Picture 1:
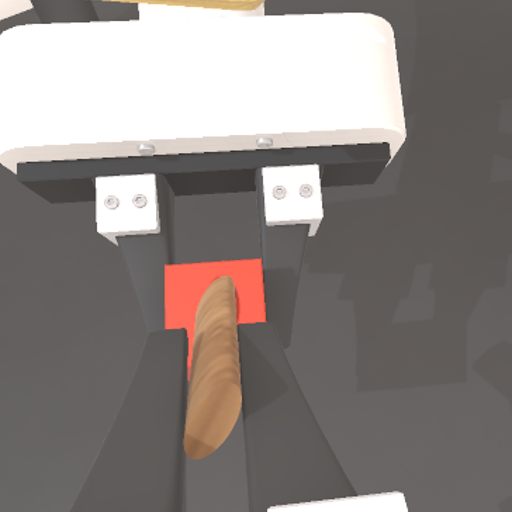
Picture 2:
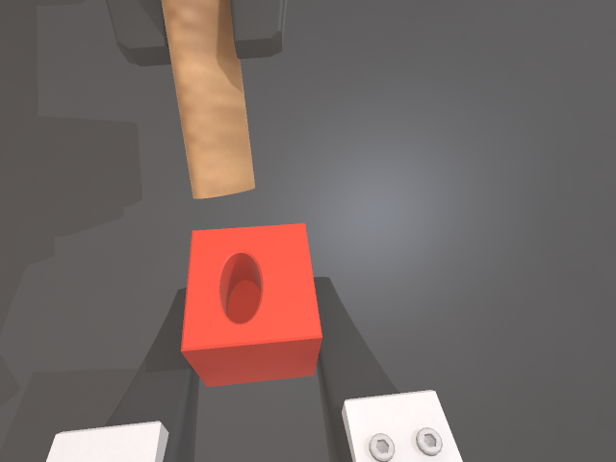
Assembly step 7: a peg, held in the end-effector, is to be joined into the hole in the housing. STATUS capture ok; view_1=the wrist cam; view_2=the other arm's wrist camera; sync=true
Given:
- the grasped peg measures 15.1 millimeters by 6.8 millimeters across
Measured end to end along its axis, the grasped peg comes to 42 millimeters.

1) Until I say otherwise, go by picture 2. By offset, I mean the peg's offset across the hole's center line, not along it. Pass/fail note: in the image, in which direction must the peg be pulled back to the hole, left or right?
Left
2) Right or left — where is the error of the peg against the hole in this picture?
Right
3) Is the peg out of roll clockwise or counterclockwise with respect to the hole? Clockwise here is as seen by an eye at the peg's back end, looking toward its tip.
clockwise
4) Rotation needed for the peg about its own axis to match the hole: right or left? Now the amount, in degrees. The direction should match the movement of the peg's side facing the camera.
right, 29 degrees
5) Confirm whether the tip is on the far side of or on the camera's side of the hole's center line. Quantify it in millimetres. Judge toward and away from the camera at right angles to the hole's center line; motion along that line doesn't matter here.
far side, 5.4 mm
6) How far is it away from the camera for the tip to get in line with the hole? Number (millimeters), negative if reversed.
-5.4
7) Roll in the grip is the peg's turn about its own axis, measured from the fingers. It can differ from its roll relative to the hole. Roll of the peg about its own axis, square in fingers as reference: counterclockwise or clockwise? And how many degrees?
clockwise, 28 degrees
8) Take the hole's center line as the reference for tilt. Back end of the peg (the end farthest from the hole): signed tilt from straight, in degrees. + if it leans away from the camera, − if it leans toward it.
40°
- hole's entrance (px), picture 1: (223, 305)
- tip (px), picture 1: (214, 303)
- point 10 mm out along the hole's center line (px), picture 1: (219, 295)
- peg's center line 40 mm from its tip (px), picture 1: (212, 413)
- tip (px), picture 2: (226, 192)
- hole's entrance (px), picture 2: (240, 284)
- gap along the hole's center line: 22.8 mm
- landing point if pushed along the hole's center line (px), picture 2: (240, 263)
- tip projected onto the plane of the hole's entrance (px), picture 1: (223, 324)
